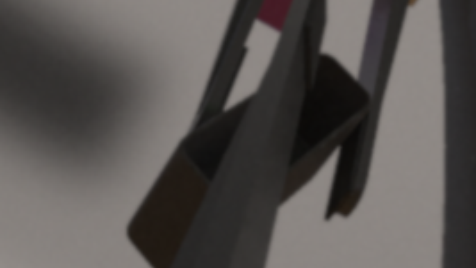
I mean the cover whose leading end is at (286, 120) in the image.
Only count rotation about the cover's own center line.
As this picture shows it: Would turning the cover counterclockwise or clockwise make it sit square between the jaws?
Counterclockwise

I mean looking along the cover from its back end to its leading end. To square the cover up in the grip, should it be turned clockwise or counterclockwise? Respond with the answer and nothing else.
Clockwise

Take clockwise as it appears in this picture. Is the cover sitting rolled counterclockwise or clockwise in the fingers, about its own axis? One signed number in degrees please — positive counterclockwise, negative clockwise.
-28

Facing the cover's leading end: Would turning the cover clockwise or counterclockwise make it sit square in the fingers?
Counterclockwise
